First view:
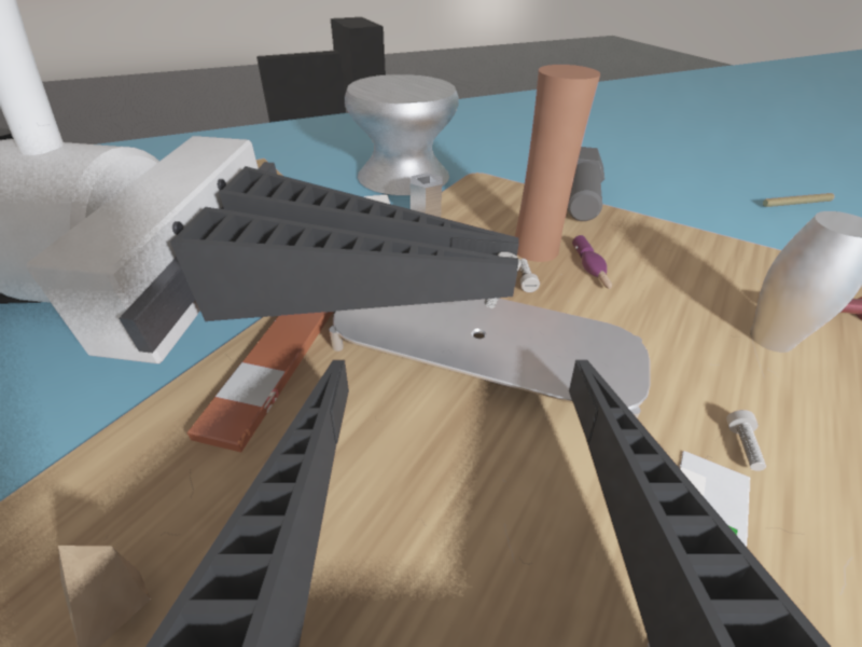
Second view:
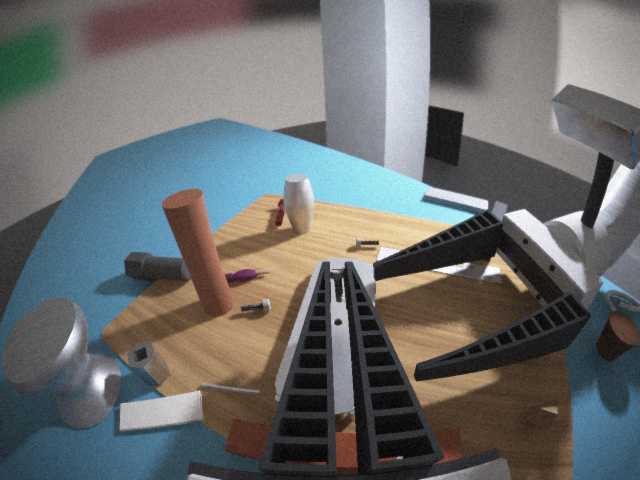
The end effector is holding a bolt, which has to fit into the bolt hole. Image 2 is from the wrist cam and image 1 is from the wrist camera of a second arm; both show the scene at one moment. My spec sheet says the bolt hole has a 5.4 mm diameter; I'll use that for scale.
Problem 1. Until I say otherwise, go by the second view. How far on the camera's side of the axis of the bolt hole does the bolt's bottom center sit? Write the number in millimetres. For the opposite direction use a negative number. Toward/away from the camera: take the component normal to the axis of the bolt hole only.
-3.0
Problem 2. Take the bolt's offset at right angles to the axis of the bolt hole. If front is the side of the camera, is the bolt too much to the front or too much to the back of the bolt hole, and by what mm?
Too much to the back, 3.0 mm.
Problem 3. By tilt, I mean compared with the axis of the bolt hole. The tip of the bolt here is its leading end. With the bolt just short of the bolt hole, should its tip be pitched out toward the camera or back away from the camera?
Back away from the camera
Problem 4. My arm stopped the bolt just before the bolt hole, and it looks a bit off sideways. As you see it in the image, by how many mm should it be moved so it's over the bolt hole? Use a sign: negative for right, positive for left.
+1.3 mm
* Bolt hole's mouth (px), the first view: (478, 334)
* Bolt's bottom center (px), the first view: (489, 304)
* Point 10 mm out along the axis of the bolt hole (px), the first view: (480, 316)
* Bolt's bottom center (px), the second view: (339, 300)
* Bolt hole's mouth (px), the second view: (337, 322)
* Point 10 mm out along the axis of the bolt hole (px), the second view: (337, 312)
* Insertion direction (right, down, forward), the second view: [0.05, 0.83, 0.56]
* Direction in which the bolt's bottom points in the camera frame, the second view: [0.11, 0.93, 0.34]
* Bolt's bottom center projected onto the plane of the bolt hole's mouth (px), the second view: (339, 318)
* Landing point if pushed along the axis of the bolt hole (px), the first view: (485, 336)
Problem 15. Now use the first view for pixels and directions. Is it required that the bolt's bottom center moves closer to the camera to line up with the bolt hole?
No
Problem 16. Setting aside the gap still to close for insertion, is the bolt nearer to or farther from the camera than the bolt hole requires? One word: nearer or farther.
nearer
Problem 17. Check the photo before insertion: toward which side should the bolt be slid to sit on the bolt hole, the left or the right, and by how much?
The left, 2.9 mm
